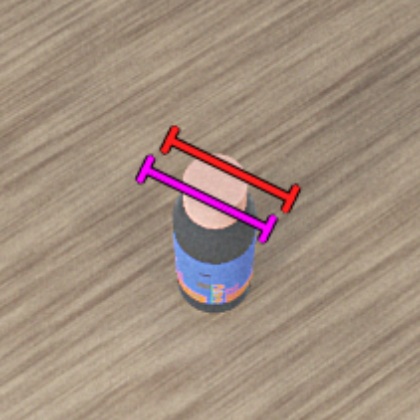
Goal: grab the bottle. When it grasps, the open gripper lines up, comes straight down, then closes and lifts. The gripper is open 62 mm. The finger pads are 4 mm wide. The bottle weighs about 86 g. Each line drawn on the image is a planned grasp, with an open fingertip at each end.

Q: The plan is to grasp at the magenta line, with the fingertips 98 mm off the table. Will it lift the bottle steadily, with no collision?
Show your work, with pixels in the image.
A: Open fingertips: (145, 169) and (267, 228)
Way in: clear.
The fingers overlap it by 17 mm from their tips.
Width at the pads: 28 mm
Once gripped, the pads press on it head-on.
Weight: about 86 g
Center of mass: (214, 240), 2 mm horizontally from the middle of where it's gripped
The pads can hold that.
Answer: Yes.
